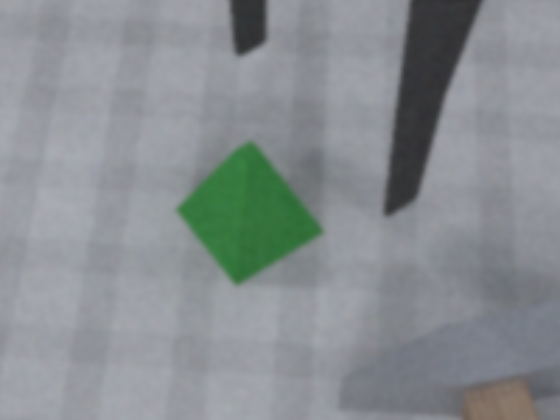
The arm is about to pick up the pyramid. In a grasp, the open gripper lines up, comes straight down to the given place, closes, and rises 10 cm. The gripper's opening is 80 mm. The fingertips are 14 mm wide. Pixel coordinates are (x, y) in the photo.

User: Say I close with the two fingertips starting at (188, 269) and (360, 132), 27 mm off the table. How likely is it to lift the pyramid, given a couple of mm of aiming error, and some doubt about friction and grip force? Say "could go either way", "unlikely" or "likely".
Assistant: could go either way
